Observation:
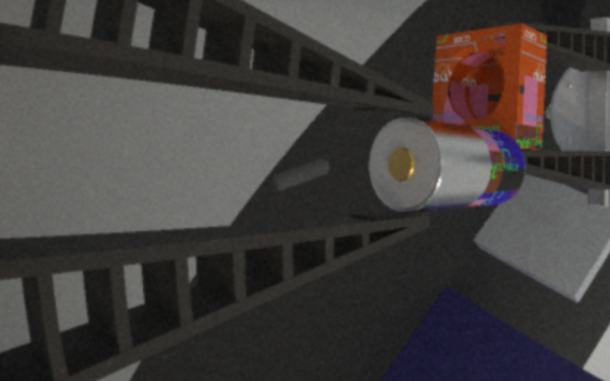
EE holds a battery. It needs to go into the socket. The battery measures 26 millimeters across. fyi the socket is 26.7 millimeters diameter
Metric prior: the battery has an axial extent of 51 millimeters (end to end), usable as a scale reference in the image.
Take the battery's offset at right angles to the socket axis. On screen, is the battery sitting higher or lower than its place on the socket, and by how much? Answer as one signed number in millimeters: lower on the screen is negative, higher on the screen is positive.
-28.6 mm

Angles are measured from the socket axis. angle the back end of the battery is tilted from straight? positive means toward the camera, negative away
+6°

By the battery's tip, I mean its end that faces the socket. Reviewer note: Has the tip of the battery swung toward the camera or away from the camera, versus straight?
The tip has swung 6° away from the camera.

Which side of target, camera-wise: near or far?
Near.

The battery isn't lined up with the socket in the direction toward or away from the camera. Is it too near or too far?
Too near
